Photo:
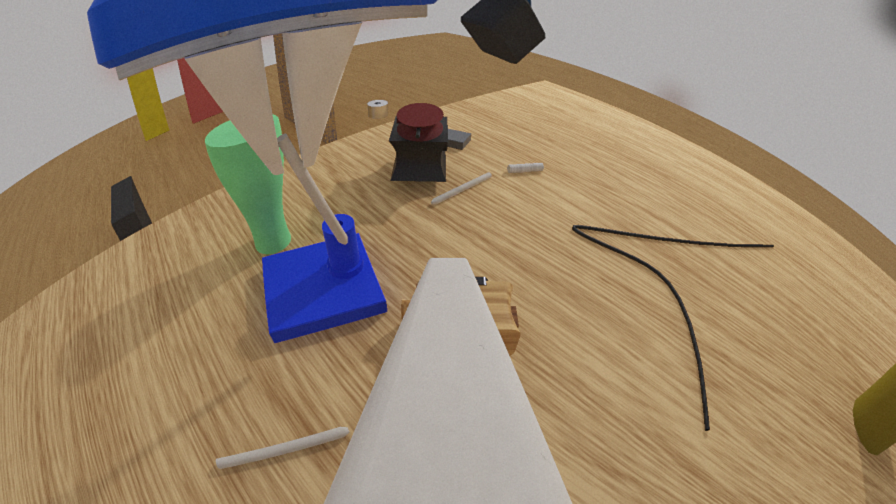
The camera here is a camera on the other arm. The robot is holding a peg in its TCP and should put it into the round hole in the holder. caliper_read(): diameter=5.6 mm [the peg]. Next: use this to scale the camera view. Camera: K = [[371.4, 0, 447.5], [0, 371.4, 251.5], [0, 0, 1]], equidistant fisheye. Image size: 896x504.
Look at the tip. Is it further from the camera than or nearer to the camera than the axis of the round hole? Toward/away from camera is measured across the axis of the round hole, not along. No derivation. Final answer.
Nearer
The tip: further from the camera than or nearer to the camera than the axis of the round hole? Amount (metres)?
0.0202 m nearer
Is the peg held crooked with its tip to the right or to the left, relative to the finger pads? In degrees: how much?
17° right
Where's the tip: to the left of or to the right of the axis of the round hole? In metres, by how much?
0.0022 m right
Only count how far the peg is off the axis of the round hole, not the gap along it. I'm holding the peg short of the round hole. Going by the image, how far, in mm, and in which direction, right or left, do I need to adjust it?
2.2 mm, left
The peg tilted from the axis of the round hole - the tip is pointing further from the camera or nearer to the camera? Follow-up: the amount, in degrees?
5° further
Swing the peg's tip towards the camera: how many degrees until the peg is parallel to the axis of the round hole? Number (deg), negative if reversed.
5
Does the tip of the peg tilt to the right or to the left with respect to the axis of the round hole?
Right
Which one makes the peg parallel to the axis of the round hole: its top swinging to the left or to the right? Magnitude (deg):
16° right
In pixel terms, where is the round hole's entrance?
[337, 223]
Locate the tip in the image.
[345, 242]
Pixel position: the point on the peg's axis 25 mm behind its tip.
[325, 211]
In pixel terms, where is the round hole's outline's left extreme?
[332, 224]
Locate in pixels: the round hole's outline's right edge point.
[343, 222]
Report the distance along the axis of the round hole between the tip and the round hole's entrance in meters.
0.0017 m
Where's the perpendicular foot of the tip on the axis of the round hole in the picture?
[337, 221]
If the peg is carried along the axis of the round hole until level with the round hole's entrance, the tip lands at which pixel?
[345, 244]
